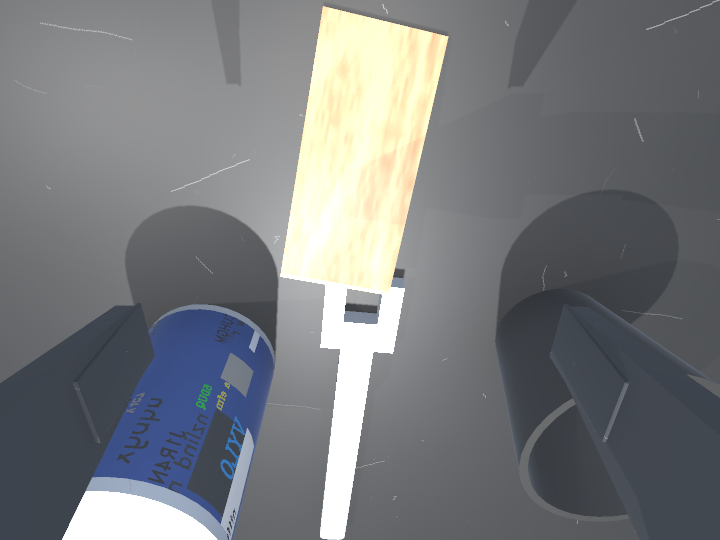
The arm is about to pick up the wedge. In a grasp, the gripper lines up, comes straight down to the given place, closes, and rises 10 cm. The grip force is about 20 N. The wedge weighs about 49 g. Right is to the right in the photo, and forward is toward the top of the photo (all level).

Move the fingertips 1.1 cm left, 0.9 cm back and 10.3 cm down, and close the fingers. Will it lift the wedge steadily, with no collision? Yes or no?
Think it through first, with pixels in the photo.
Open fingertips: (220, 218) and (442, 219)
Their height above the table: 0.4 cm
Way in: clear.
The fingers overlap it by 2.0 cm from their tips.
Width at the pads: 5.5 cm
Once gripped, the pads press on it about 10° from head-on.
Weight: about 49 g
Center of mass: (352, 192), 1.6 cm horizontally from the middle of where it's gripped
The pads can hold that.
Answer: Yes

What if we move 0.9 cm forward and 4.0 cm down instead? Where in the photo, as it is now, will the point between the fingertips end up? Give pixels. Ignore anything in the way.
(353, 236)

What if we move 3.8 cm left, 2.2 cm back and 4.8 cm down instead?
(255, 303)
